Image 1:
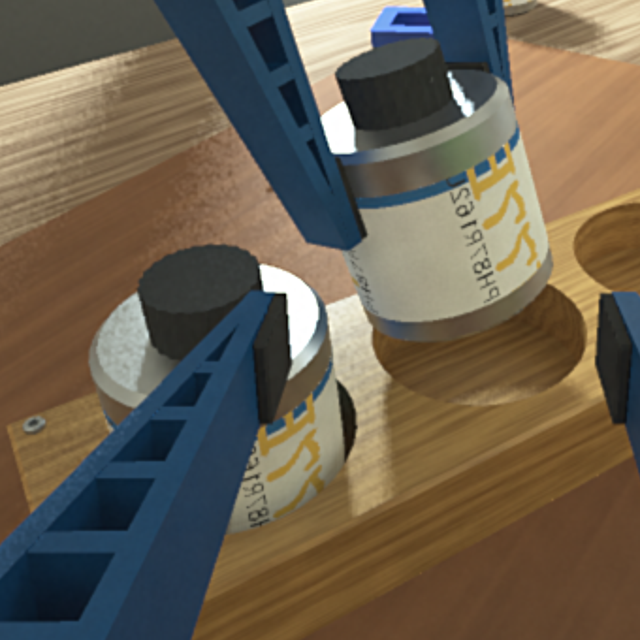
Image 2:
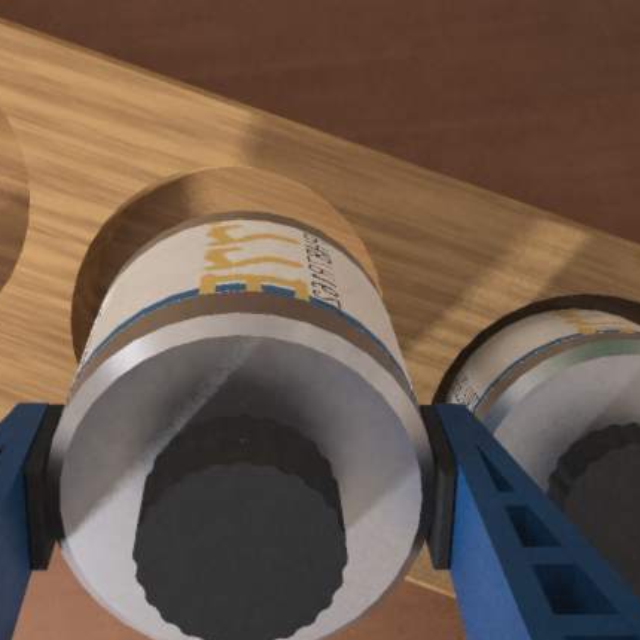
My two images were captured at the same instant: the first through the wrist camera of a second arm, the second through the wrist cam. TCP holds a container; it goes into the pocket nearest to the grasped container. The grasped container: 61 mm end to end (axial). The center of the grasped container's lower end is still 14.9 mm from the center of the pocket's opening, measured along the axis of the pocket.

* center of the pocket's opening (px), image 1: x=479, y=329
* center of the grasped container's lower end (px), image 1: x=460, y=288
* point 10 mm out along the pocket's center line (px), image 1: x=478, y=298
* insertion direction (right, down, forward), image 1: [0.02, 0.86, 0.51]
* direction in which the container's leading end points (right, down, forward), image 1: [0.26, 0.87, 0.43]
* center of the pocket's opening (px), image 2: x=226, y=323
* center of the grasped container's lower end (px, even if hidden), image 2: x=243, y=350
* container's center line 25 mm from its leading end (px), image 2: x=242, y=417
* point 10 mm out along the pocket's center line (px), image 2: x=219, y=331
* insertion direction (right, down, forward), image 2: [0.07, -0.10, 0.99]
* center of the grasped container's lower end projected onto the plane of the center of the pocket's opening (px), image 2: x=251, y=337
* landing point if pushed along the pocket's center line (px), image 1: x=461, y=335
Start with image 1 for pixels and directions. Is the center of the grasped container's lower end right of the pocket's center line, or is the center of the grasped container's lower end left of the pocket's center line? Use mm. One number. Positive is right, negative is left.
-4.7
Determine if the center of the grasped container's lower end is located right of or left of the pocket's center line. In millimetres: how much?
4.7 mm left
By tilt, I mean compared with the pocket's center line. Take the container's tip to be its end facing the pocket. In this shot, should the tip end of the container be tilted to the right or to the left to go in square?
It should be tilted to the left.
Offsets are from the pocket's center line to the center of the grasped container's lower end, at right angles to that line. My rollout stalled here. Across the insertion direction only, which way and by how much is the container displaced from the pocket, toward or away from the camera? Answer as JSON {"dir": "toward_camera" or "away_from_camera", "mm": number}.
{"dir": "toward_camera", "mm": 2.0}
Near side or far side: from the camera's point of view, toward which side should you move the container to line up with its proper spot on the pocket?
Far side
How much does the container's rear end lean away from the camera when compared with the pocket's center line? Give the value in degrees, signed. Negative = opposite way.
5
